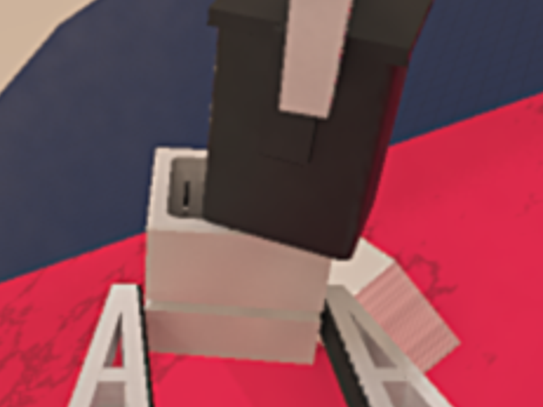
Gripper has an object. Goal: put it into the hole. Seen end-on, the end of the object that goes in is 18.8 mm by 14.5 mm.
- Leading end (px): x=288, y=208
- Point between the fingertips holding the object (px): x=320, y=53
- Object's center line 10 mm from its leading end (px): x=299, y=142
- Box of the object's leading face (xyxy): [197, 159, 377, 266]
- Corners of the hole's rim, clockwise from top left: x=171, y=155, x=308, y=163, x=316, y=226, x=165, y=217
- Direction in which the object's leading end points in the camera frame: [0.01, 0.77, 0.64]
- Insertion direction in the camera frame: [0.02, 0.80, 0.60]
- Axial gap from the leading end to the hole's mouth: 2.8 mm
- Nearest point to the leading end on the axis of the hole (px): x=241, y=171
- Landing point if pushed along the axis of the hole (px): x=285, y=227
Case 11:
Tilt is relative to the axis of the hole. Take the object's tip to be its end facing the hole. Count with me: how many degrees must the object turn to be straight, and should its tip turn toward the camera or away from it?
3 degrees, toward the camera.
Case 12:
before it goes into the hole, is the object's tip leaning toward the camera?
no
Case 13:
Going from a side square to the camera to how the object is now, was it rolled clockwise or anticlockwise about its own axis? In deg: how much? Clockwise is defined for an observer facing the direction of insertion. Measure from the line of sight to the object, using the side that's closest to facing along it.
Clockwise, 11°
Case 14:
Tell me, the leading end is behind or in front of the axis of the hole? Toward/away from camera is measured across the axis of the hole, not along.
In front
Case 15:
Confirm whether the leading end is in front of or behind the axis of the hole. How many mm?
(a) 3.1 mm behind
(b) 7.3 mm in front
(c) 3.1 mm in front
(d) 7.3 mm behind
b
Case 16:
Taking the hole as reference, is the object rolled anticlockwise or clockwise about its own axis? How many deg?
Clockwise, 19°
